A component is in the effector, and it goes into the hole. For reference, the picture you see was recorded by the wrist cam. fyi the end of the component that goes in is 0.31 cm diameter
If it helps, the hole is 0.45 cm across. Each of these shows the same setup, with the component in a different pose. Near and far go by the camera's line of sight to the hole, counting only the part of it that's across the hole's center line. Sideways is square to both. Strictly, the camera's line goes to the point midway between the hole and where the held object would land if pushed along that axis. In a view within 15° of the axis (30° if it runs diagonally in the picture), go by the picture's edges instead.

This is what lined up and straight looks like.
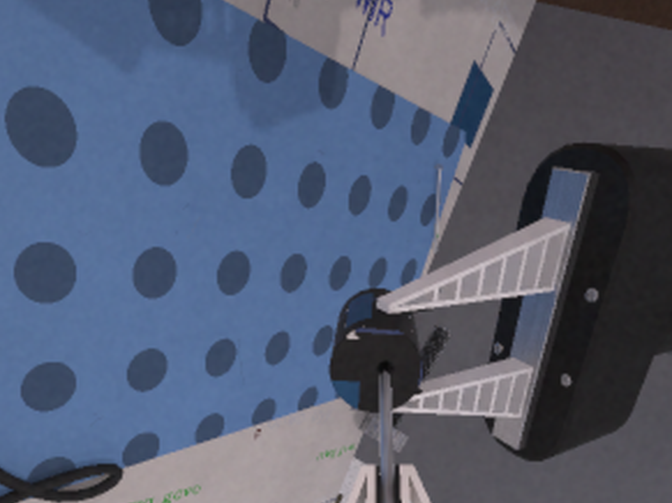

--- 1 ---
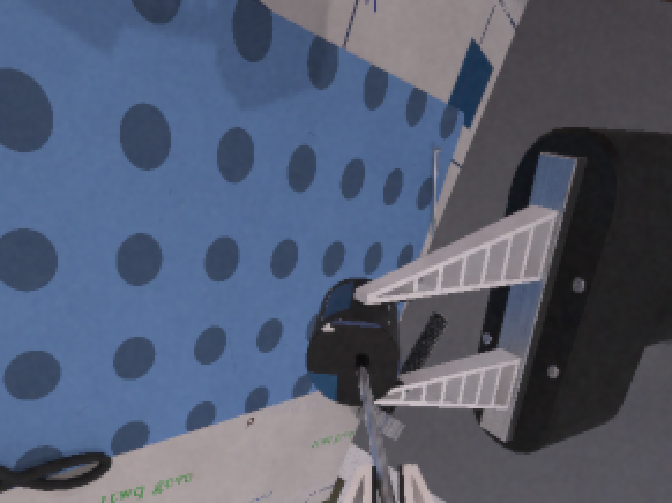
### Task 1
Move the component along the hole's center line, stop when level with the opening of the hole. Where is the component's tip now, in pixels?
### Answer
[361, 365]

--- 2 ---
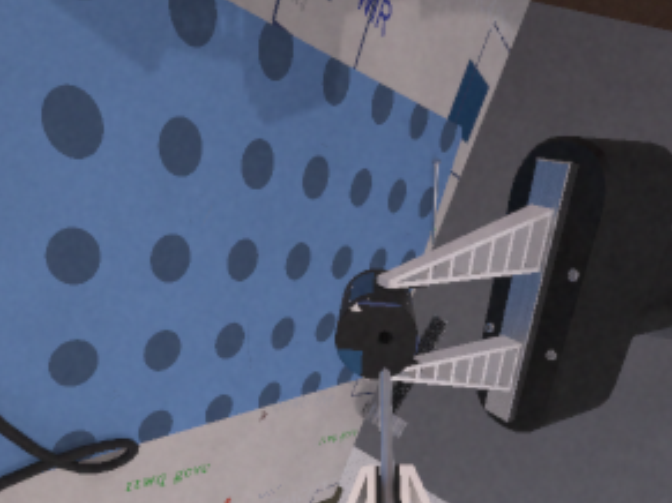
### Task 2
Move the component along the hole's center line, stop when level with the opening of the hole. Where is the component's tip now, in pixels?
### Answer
[384, 338]

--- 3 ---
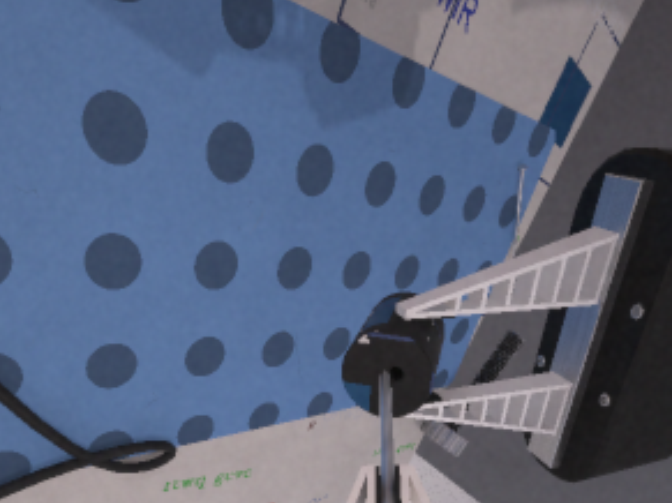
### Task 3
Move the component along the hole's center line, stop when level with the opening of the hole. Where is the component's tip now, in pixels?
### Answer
[385, 370]

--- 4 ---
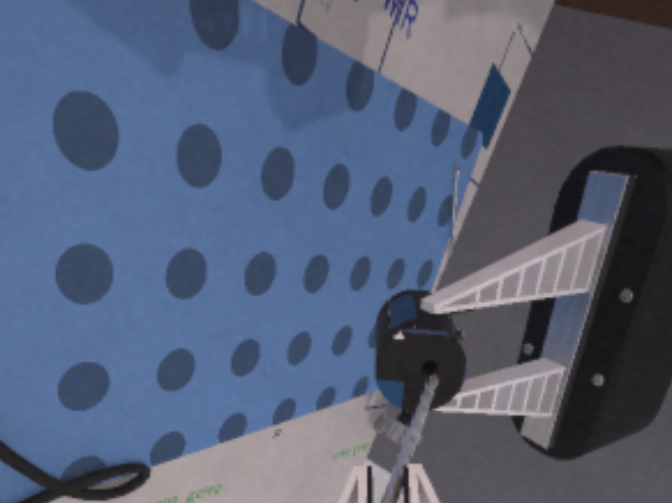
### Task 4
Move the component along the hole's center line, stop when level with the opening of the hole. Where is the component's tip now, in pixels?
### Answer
[433, 366]

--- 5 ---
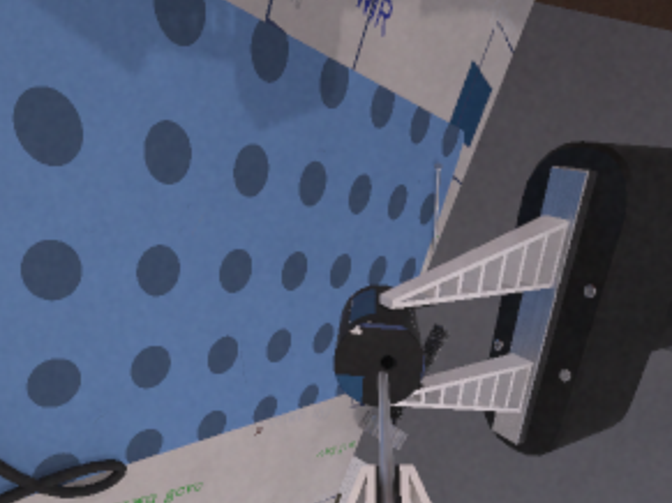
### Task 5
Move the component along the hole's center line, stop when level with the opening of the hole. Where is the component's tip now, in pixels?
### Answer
[382, 363]

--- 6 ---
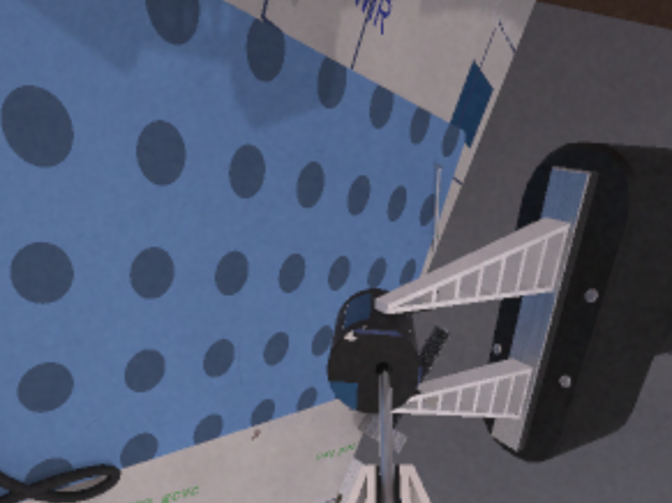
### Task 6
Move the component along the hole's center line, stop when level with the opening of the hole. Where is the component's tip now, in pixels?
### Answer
[384, 370]

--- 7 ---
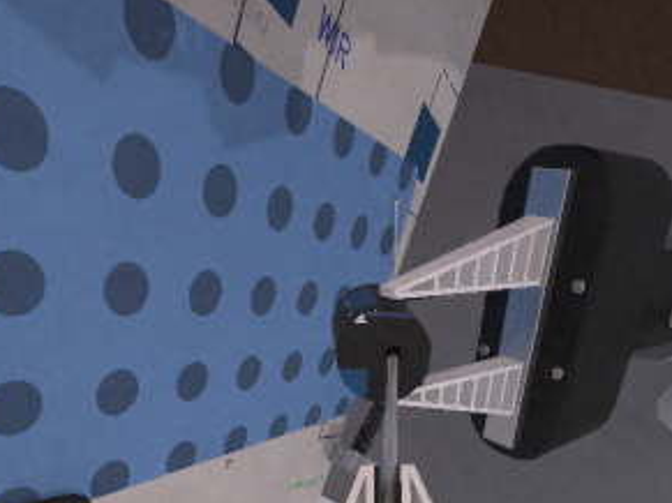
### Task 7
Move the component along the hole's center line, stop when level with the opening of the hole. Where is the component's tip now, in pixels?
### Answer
[392, 353]
